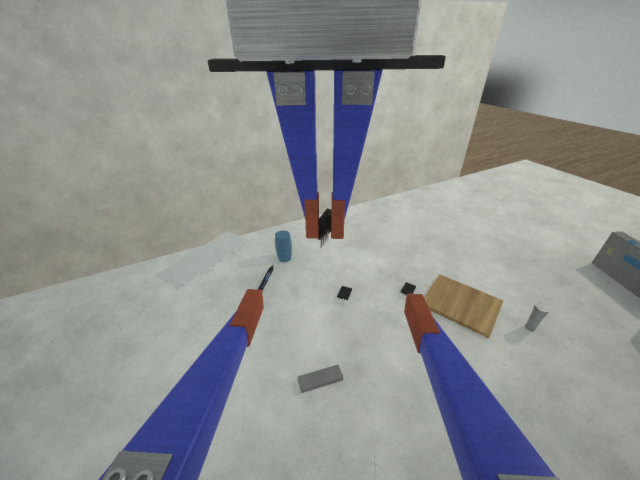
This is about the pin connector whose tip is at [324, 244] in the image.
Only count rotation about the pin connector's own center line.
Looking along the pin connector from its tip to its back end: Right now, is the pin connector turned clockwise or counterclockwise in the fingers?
clockwise
